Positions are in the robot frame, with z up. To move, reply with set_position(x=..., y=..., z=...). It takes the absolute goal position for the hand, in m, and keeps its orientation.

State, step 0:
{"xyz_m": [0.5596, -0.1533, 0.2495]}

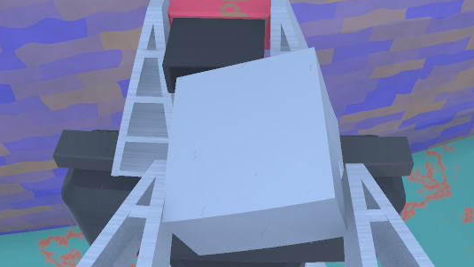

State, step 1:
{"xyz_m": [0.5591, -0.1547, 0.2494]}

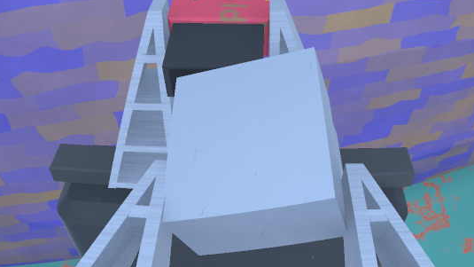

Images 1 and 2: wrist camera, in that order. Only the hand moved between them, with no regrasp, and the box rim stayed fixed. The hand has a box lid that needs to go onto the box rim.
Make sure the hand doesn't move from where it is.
set_position(x=0.5591, y=-0.1547, z=0.2494)
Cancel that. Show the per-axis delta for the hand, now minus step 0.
[-0.0005, -0.0014, -0.0001]
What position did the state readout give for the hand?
[0.5591, -0.1547, 0.2494]
